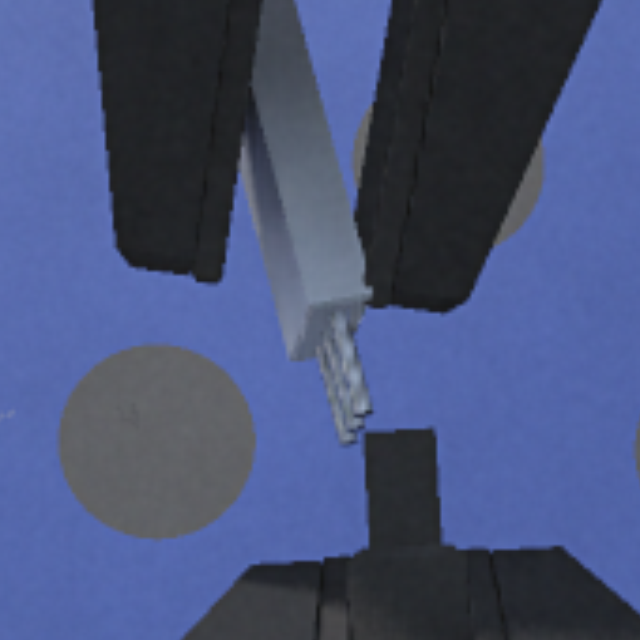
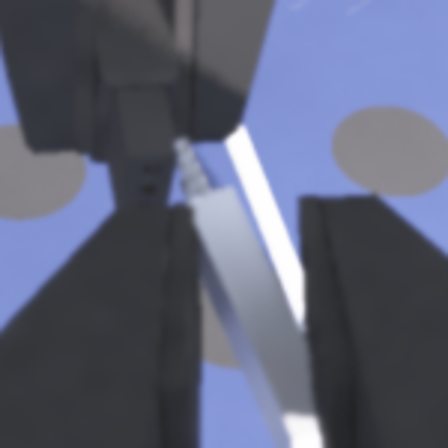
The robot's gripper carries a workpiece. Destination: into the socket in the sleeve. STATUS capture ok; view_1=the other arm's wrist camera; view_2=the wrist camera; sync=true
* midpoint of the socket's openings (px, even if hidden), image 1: (400, 449)
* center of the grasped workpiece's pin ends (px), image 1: (356, 429)
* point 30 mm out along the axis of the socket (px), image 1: (377, 56)
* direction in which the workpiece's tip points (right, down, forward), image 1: [0.25, 0.96, -0.15]
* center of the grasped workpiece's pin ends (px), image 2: (183, 162)
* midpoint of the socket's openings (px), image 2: (147, 190)
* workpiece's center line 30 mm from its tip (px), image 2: (306, 430)
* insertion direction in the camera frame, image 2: [-0.20, -0.83, 0.52]
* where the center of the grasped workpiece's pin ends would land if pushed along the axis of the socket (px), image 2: (182, 159)
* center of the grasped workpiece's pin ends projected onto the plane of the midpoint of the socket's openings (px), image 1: (357, 435)
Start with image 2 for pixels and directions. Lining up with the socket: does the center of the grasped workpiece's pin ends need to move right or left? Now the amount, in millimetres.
left, 4 mm
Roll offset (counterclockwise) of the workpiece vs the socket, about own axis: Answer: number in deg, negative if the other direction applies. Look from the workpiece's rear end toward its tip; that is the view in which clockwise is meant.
11
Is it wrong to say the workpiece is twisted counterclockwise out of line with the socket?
No
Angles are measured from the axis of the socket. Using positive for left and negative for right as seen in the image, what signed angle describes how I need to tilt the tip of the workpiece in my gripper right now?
-11°
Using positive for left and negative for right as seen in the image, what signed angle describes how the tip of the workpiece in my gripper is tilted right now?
11°
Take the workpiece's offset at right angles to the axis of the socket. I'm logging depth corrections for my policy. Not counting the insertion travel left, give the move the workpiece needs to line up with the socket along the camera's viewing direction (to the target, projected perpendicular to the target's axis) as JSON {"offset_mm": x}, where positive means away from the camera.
{"offset_mm": 4}
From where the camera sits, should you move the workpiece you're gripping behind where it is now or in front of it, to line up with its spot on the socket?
Behind
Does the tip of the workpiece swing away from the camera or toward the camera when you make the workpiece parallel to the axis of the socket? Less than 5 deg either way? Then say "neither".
neither
